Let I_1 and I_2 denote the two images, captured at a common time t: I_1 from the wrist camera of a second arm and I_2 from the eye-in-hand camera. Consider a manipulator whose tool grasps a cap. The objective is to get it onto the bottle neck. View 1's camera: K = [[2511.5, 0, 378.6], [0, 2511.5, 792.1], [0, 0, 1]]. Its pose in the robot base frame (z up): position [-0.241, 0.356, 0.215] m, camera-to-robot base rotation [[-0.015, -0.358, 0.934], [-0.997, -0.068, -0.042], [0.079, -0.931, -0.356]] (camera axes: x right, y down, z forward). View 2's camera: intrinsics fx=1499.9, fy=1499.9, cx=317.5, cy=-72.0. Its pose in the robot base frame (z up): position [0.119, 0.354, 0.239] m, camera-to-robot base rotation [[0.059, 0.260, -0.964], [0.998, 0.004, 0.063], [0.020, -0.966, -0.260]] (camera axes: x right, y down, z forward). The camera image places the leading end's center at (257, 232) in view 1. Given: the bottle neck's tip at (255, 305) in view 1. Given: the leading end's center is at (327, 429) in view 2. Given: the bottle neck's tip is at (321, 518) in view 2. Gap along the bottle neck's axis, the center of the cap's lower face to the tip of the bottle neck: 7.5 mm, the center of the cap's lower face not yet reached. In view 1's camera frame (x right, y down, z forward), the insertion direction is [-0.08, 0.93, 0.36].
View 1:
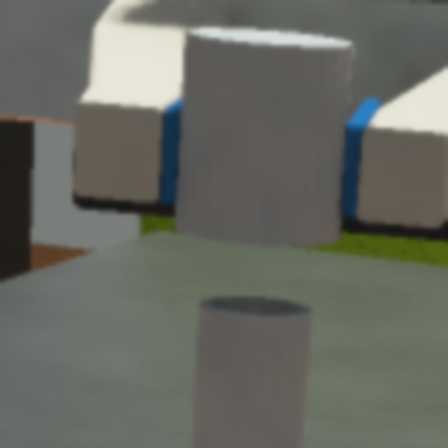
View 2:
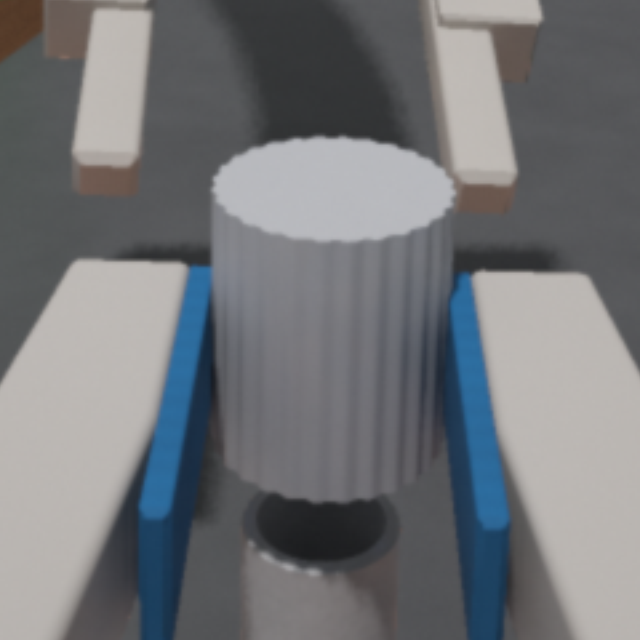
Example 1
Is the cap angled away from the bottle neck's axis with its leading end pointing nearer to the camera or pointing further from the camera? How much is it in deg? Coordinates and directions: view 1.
0°

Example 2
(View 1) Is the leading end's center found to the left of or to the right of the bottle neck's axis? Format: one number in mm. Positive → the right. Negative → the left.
0

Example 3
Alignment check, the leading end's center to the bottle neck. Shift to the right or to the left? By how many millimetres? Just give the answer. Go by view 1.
0 mm

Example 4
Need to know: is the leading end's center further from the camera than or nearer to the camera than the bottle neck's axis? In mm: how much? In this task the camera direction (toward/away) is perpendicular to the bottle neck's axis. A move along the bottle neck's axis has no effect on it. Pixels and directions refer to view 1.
0 mm

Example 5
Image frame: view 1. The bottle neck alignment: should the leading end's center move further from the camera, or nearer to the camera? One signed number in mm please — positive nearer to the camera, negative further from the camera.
0

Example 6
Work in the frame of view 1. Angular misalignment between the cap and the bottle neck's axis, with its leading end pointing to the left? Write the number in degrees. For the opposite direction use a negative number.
0

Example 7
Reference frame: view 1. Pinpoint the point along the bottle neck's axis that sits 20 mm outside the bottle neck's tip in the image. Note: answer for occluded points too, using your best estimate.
(267, 109)

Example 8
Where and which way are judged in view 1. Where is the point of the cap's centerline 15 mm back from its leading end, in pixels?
(266, 83)

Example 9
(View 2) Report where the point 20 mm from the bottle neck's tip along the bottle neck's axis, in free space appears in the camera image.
(327, 276)

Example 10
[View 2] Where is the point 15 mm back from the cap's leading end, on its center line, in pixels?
(332, 243)

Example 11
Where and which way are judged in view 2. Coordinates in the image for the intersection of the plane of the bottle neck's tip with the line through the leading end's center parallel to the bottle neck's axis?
(325, 518)

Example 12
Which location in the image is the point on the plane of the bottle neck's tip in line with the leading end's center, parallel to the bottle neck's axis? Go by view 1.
(252, 305)

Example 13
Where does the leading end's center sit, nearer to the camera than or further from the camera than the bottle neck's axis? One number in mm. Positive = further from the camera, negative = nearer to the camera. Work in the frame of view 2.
0

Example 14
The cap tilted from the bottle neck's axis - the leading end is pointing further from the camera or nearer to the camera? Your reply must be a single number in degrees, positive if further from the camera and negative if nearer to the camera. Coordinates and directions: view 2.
0
